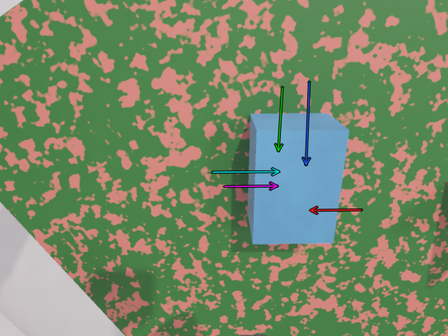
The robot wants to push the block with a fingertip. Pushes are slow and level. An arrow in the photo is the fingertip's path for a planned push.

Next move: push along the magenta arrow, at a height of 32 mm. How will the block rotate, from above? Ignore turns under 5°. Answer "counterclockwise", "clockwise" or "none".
none

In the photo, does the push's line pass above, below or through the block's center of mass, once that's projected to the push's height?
Through it

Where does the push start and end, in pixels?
From [224, 186] to [277, 186]
